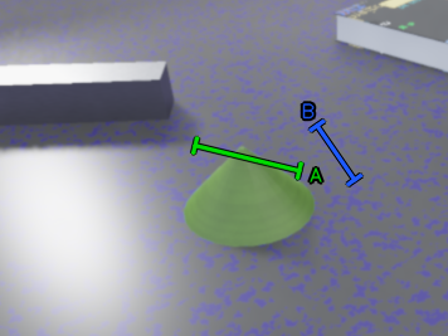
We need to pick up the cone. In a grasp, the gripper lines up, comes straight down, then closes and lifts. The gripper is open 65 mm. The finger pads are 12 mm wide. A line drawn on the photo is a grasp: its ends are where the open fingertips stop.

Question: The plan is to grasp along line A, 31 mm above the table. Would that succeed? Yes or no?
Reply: No
